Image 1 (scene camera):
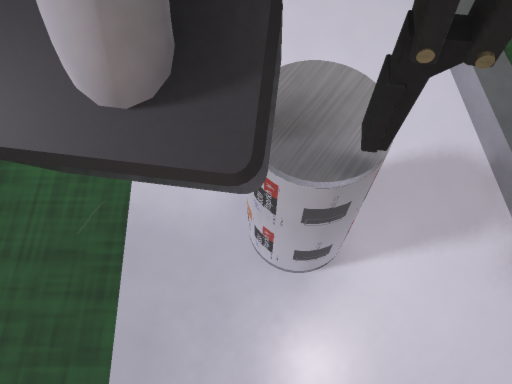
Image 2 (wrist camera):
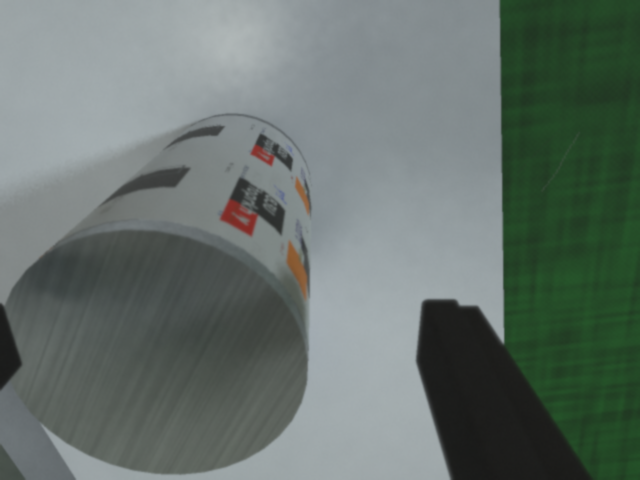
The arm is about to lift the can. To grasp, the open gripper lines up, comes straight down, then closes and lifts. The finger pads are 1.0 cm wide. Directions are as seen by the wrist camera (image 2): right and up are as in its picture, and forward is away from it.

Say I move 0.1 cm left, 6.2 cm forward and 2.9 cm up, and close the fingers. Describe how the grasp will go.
A finger hits the can on the way in.

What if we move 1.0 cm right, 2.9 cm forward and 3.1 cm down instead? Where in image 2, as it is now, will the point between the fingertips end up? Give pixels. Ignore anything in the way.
(287, 446)

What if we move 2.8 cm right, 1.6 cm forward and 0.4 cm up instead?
(375, 298)

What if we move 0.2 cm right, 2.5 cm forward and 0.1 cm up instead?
(252, 304)
